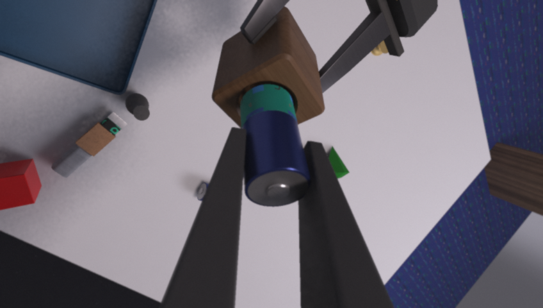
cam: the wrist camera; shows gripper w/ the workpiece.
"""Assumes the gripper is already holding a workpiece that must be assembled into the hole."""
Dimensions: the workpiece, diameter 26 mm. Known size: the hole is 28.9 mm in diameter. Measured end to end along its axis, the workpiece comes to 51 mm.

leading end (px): (266, 105)
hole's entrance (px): (266, 106)
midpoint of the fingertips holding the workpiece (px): (273, 145)
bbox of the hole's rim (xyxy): [238, 82, 295, 126]
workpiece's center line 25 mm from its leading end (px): (271, 142)
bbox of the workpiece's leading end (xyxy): [240, 83, 292, 124]
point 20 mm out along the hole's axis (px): (266, 134)
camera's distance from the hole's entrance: 15.1 cm
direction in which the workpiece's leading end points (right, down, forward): [-0.11, -0.75, 0.65]
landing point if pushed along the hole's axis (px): (266, 102)

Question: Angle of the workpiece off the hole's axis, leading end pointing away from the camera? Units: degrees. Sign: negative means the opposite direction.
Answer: +1

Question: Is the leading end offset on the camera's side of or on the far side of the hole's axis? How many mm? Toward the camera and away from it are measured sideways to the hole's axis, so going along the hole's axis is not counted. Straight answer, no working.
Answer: 2 mm to the camera's side

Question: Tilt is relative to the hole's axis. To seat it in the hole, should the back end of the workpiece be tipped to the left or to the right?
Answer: left

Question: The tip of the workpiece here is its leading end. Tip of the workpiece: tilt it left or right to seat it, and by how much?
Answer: Right by 6°
